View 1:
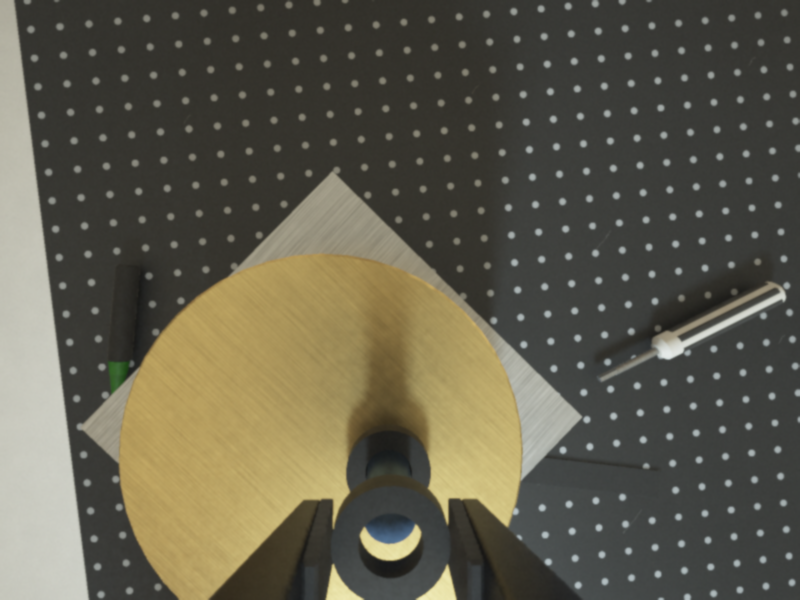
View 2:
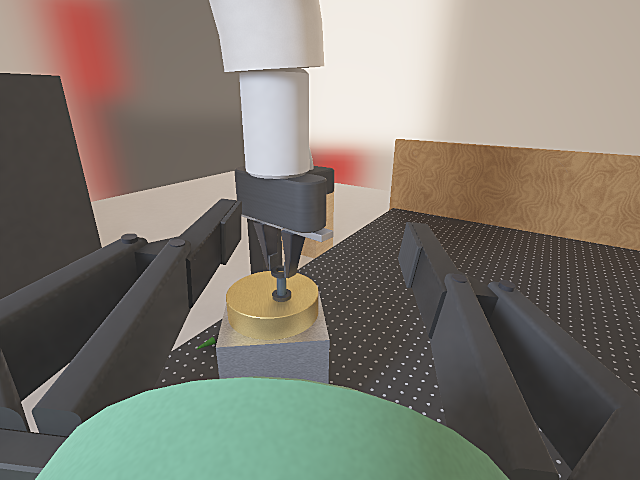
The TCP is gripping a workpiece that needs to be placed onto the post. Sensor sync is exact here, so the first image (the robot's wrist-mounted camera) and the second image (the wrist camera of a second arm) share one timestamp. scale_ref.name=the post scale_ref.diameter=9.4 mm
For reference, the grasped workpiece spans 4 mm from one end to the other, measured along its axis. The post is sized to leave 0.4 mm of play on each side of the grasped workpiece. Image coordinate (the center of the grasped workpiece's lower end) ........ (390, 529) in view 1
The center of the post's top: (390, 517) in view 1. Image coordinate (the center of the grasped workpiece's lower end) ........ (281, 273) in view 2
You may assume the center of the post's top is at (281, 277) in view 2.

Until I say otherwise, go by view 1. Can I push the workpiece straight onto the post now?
Yes. It's lined up and straight, so push it straight on.
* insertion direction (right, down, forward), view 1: [-0.03, -0.01, 1.00]
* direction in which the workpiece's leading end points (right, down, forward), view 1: [-0.03, -0.01, 1.00]
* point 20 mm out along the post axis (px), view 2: (280, 258)
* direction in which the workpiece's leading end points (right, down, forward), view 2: [-0.01, 0.93, 0.37]
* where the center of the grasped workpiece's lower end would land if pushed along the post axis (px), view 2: (281, 277)
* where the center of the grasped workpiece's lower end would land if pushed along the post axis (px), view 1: (390, 517)

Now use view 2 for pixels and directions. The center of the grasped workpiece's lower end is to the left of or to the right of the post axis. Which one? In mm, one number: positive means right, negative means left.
0.0

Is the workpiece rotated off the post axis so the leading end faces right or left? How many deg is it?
0°

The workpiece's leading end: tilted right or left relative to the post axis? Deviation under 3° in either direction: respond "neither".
neither
